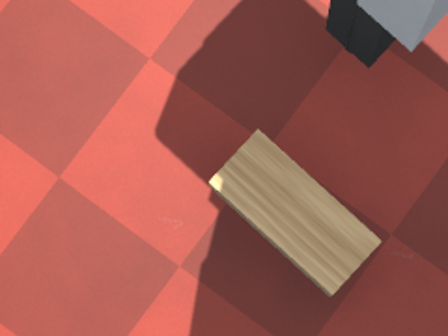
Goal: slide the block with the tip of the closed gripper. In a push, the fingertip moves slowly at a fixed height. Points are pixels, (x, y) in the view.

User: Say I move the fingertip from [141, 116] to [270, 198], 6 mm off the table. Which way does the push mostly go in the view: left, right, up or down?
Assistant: right

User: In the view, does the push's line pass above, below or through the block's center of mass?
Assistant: Through it

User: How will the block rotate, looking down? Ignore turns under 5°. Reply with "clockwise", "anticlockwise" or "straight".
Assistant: straight
